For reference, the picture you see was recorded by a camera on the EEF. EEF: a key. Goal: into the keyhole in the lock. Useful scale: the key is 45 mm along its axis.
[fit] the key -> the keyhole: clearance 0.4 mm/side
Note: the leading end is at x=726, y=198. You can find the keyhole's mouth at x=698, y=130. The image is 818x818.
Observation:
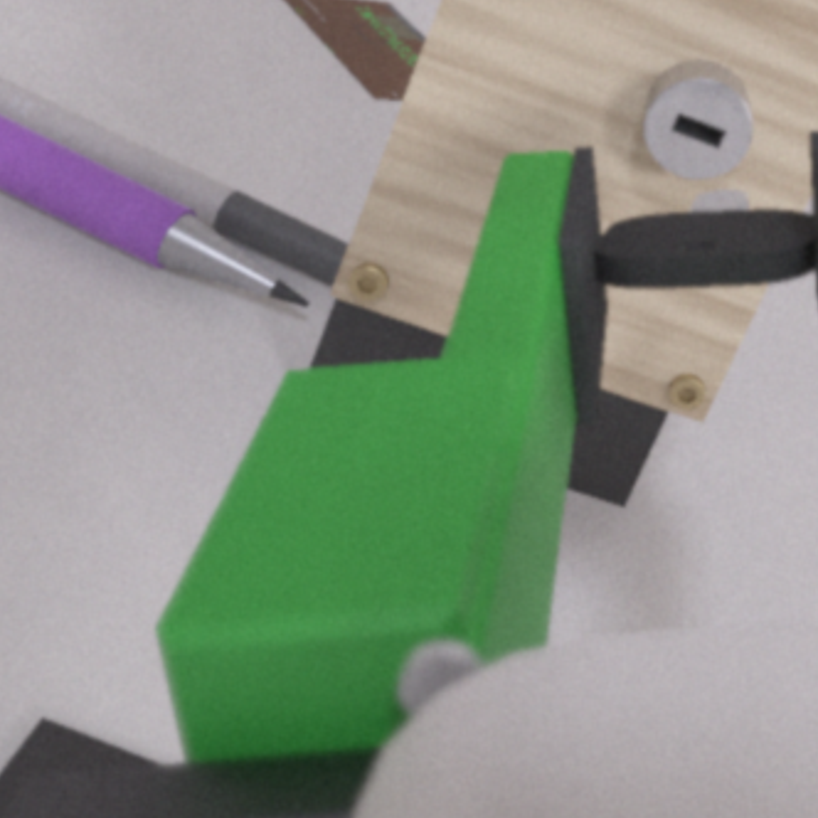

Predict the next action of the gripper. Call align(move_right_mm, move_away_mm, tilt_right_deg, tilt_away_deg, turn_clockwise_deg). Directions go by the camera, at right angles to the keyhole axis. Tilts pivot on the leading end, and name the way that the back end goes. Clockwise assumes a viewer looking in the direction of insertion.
align(-3.6, -1.4, 5, 14, 26)
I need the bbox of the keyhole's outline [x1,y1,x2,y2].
[670, 112, 727, 148]
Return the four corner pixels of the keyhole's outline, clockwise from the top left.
x=678, y=112, x=727, y=130, x=718, y=148, x=670, y=130
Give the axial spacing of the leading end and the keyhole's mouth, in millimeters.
24.7
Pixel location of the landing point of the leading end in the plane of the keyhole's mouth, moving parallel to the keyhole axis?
x=721, y=137
